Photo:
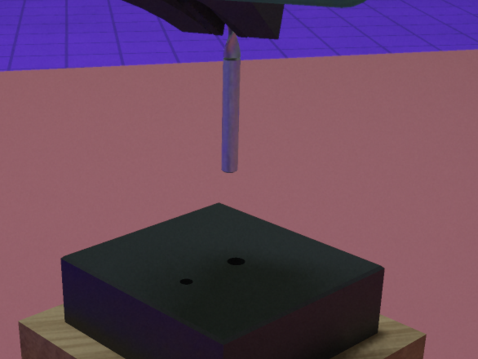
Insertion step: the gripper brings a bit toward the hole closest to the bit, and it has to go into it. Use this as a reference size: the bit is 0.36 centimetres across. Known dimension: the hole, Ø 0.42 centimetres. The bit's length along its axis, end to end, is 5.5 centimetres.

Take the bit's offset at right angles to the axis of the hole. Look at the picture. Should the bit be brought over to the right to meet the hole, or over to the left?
right
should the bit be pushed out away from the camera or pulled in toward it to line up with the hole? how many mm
pushed out away from the camera, 2.3 mm
